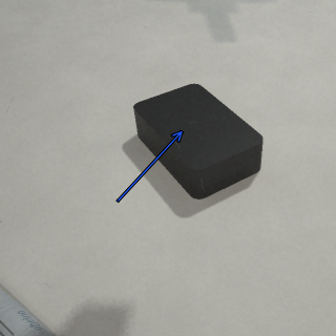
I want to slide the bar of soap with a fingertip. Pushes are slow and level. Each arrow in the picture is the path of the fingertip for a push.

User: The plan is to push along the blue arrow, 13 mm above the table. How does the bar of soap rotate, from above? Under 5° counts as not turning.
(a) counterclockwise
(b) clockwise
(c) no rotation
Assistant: b
